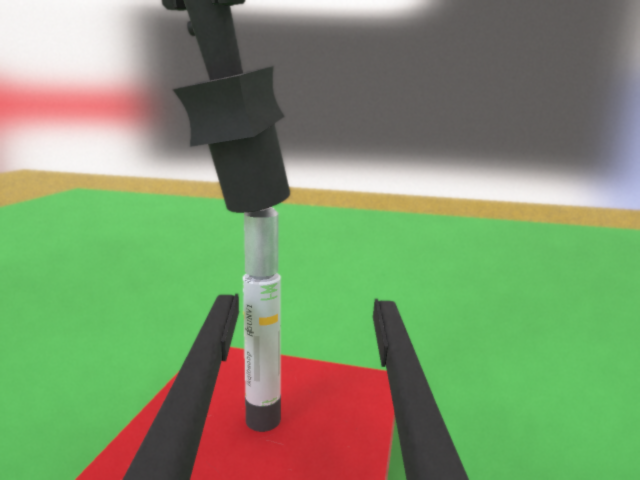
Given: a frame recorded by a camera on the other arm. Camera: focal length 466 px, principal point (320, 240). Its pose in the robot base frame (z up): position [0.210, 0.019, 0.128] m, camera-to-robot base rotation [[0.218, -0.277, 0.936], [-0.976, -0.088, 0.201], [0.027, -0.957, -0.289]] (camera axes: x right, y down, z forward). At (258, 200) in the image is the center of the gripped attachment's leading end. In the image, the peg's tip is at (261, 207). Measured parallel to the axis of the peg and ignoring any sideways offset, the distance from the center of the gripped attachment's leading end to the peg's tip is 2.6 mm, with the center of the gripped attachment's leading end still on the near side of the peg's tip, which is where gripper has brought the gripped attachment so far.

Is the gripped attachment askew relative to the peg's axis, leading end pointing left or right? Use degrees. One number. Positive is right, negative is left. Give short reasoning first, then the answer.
Leading end at (258, 200)
50 mm back along its center line: (214, 29)
If it were straight, that would be at (256, 27)
The difference has a component of 42.2 px left
At about 3.66 px/mm, that's 42.2 / 3.66 = 11.5 mm
Its top leans asin(11.5 / 50) = 13° that way, so its leading end points right
Answer: 13
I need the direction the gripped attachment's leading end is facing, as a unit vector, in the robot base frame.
[0.15, -0.19, -0.97]
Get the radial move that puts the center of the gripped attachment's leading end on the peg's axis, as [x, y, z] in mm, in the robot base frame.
[1.6, -0.1, 0.0]
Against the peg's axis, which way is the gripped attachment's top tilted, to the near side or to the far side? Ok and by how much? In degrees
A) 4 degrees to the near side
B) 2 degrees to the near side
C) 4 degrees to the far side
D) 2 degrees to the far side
A
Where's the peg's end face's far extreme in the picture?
(261, 205)
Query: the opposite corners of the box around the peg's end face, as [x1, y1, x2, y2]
[249, 205, 272, 210]
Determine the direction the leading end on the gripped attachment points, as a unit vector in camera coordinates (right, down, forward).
[0.19, 0.90, 0.38]
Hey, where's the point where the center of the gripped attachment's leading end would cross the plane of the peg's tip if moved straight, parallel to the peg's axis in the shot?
(259, 208)
